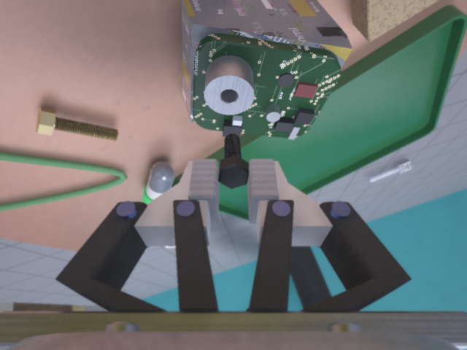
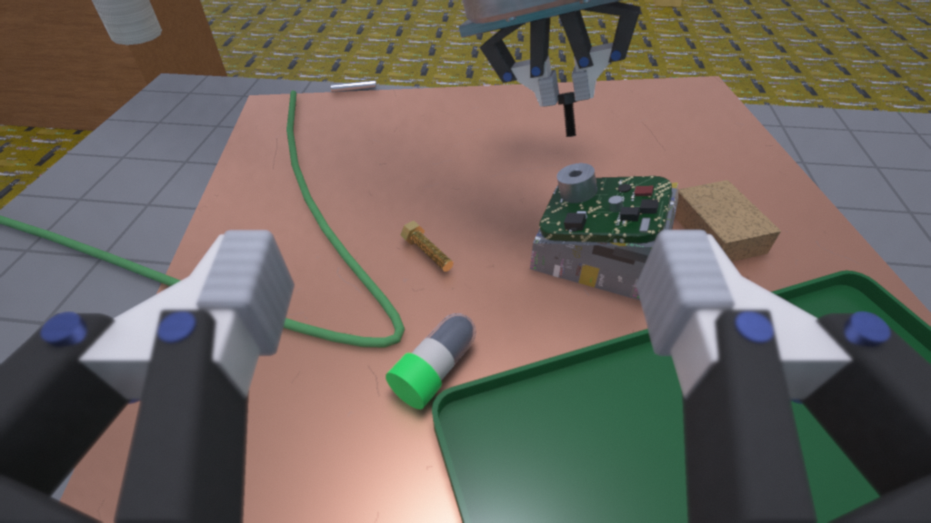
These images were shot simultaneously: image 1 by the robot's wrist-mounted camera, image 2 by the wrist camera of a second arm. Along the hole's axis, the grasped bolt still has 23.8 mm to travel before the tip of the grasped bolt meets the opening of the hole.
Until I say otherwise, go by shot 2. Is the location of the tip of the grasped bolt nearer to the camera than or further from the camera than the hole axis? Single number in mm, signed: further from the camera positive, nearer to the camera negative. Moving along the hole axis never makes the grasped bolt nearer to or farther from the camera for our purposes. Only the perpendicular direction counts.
0
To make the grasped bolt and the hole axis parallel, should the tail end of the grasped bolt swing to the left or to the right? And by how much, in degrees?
5° left
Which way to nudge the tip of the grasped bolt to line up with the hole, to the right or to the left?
Left
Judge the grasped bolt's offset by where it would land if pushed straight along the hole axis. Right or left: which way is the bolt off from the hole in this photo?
It's off to the right.
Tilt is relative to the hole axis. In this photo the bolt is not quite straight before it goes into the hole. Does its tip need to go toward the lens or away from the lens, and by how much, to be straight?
Away from the lens, 18°
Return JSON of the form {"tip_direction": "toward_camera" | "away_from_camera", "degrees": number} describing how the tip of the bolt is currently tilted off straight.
{"tip_direction": "toward_camera", "degrees": 18}
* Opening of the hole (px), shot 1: (229, 96)
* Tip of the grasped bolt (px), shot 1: (232, 139)
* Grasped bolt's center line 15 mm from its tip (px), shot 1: (233, 163)
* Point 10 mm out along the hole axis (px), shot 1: (229, 113)
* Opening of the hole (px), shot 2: (575, 173)
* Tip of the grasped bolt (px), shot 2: (571, 136)
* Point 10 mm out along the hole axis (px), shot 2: (572, 158)
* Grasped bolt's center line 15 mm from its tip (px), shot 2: (568, 107)
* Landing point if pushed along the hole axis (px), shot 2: (577, 173)
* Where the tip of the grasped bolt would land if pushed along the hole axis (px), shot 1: (232, 97)
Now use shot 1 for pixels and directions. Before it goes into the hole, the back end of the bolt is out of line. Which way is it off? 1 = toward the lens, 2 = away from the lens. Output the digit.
1
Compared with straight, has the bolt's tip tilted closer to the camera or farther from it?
Farther from the camera.
